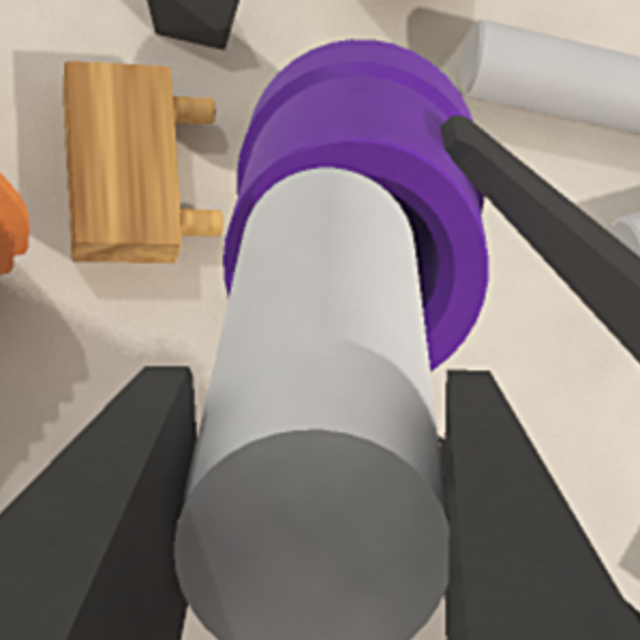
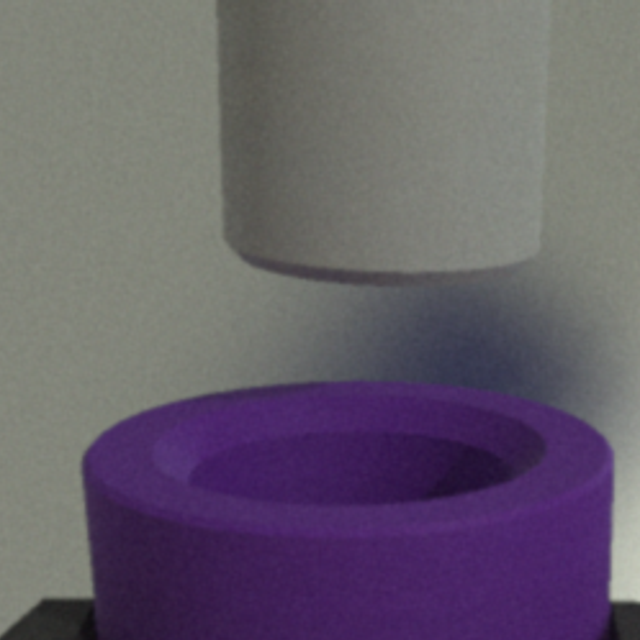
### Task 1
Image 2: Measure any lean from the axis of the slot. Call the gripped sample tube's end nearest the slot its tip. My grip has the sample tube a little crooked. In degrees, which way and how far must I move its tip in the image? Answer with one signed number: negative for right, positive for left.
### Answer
-2°
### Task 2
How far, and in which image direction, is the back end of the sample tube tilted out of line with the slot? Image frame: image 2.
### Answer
2° to the right
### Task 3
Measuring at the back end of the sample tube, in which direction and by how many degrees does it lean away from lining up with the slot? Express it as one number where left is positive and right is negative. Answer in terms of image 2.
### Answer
-2°
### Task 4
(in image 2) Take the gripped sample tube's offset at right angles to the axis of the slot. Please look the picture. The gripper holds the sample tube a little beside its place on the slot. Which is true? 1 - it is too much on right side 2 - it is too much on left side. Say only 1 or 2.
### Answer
1
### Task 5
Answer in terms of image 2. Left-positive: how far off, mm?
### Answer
-2 mm
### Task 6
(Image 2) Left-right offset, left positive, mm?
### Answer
-2 mm
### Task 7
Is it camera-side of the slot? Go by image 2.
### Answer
No.
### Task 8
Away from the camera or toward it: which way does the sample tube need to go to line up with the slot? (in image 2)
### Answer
toward
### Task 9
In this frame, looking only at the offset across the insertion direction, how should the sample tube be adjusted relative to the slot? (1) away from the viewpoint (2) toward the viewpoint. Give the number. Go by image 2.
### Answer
2
